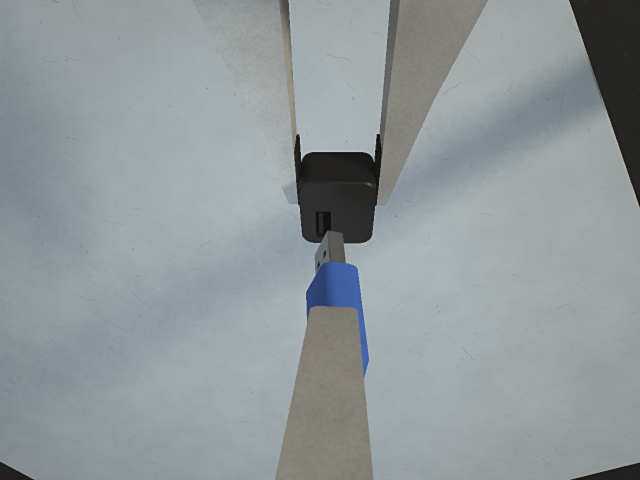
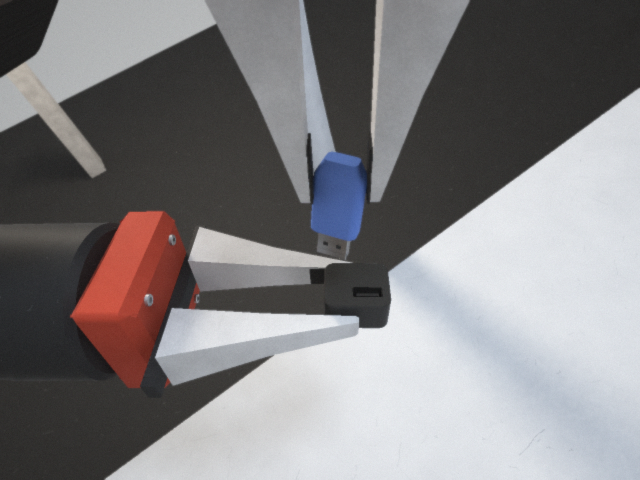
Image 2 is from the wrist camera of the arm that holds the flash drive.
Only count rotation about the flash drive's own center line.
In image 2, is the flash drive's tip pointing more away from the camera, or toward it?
away
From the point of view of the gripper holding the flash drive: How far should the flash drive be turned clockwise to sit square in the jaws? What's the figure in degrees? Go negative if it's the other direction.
-19
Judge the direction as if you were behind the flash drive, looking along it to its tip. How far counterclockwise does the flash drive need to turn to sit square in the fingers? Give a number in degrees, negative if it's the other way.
19
